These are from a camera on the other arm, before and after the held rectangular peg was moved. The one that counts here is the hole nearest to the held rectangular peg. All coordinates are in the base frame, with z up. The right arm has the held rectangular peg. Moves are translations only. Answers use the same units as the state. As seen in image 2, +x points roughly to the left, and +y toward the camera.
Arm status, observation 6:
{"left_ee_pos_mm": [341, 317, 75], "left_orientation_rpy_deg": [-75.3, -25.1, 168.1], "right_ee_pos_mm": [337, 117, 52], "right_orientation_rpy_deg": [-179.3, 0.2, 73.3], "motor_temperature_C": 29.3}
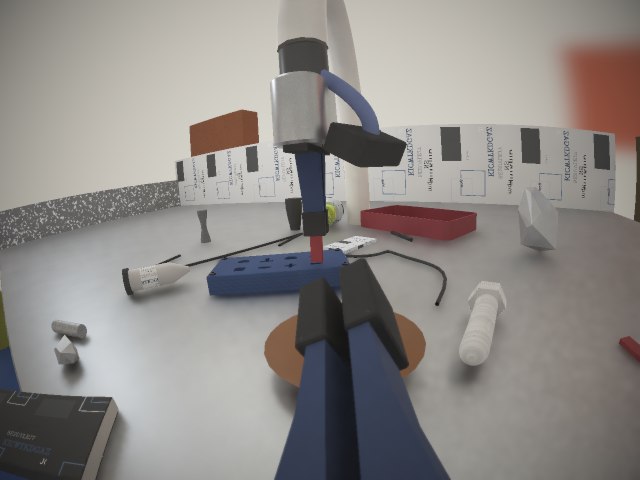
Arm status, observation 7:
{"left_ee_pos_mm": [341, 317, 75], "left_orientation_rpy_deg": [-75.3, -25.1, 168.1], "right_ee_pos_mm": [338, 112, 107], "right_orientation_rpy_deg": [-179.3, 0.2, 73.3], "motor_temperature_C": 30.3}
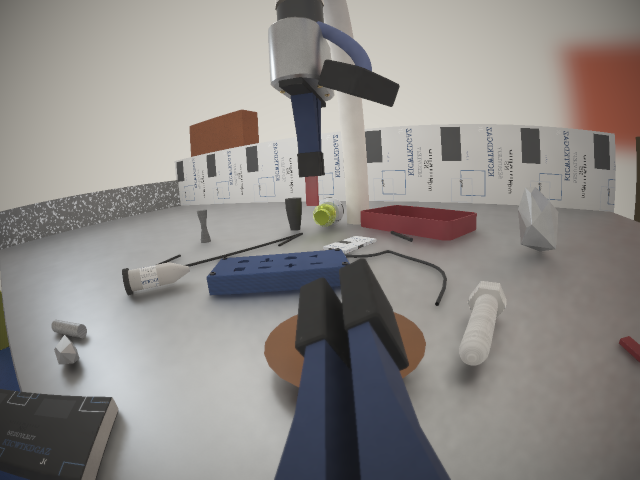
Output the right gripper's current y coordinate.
112 mm
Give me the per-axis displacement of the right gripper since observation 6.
[1, -5, 55]
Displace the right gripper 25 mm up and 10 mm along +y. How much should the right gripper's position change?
[0, 10, 25]
